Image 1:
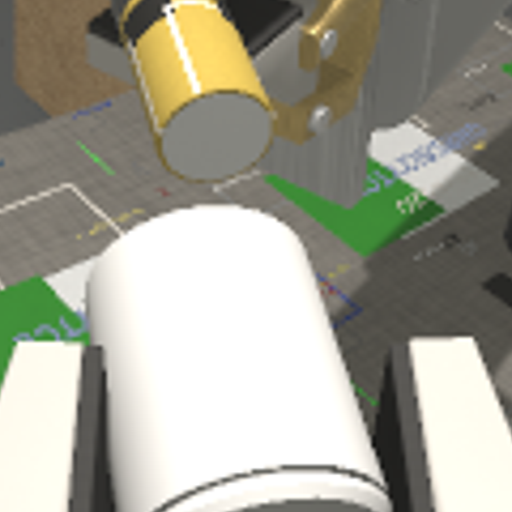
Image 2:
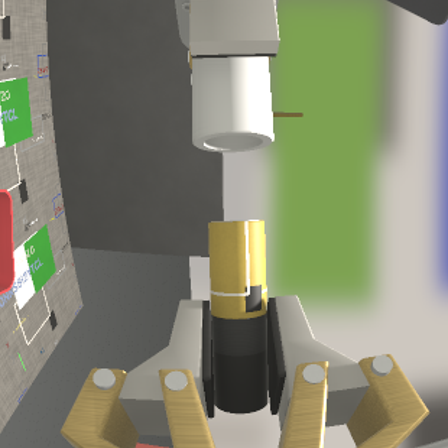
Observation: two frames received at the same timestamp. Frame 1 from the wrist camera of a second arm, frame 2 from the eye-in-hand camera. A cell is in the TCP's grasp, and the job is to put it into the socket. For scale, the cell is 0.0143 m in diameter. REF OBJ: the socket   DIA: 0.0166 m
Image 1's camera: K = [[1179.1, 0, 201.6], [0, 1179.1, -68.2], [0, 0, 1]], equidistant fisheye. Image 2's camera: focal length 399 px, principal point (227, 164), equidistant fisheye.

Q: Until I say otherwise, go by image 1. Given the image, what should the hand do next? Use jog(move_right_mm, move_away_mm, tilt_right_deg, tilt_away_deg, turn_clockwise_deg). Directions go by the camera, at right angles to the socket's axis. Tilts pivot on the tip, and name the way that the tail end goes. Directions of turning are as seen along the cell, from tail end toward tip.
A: jog(-6.1, -1.4, 3, 0, 0)
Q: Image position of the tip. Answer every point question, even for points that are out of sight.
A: (217, 138)
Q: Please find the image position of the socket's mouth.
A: (196, 284)
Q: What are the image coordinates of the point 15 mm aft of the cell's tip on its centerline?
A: (188, 62)
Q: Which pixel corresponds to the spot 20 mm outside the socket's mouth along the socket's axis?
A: (166, 155)
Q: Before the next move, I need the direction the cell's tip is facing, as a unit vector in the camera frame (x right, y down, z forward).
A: [0.23, 0.50, -0.84]
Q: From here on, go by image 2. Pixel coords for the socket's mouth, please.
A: (233, 143)
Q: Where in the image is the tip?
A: (236, 220)
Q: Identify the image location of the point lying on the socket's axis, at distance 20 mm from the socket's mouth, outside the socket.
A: (236, 214)
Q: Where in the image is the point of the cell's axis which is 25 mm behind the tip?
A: (239, 316)
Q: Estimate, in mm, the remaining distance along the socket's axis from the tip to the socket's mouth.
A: 22.1 mm
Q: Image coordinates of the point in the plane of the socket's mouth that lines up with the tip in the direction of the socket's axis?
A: (233, 137)
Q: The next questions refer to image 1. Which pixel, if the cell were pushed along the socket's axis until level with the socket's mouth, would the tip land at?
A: (257, 277)
